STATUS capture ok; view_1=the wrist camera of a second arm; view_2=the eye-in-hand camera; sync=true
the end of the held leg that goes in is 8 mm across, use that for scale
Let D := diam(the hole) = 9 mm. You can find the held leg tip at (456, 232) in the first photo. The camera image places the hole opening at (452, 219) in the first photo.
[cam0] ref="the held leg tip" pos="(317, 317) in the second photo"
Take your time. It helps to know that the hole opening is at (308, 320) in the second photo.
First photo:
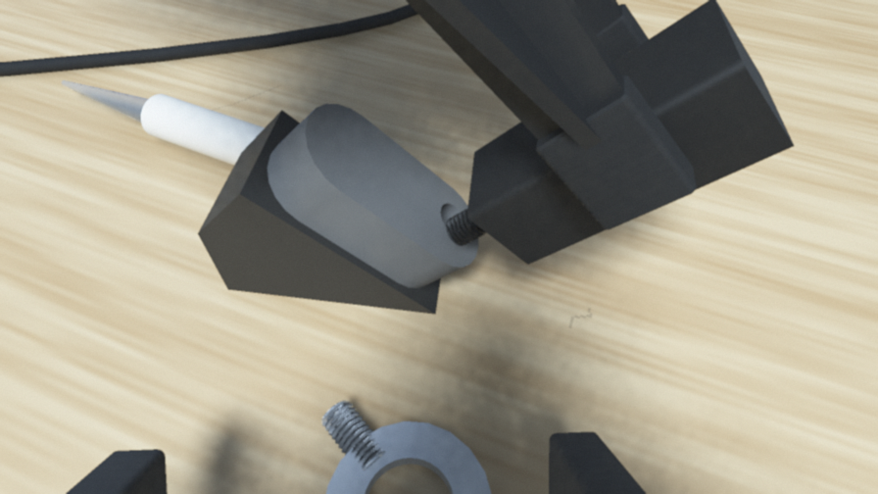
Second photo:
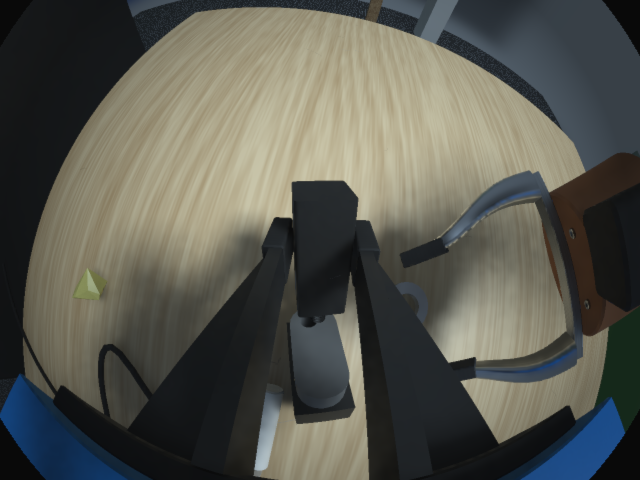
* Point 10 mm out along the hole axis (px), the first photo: (481, 202)
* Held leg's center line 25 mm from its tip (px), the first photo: (536, 188)
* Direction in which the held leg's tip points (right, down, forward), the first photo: [-0.70, 0.38, 0.61]
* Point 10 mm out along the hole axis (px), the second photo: (308, 308)
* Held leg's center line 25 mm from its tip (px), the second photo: (319, 284)
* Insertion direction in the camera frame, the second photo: [-0.02, 0.87, 0.50]
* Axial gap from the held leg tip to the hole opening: 1.6 mm
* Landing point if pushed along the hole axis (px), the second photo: (317, 319)
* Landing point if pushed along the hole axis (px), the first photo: (451, 234)
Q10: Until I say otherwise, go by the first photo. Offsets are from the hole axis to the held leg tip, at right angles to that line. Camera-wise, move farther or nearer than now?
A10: Farther
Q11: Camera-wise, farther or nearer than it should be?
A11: Nearer
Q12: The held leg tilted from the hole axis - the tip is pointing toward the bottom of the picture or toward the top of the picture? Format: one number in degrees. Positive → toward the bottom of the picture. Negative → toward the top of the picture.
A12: 0.0
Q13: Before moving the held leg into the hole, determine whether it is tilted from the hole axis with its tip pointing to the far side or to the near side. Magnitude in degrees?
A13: 0.0°
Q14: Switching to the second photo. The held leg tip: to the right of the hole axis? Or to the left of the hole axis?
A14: Right
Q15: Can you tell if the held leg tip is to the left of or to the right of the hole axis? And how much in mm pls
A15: 4.9 mm right
